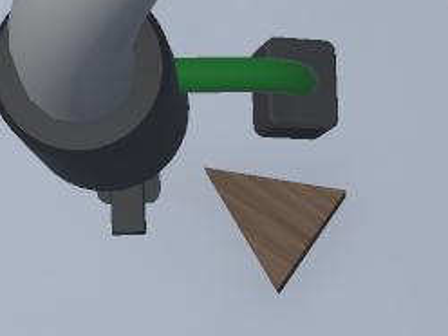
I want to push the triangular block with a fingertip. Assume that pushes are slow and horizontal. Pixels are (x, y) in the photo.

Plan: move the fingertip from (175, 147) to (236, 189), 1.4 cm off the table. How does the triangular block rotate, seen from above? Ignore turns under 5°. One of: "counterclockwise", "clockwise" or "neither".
neither

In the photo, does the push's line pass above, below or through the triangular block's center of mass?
Through it

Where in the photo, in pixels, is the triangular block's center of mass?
(276, 218)

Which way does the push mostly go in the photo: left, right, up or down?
right
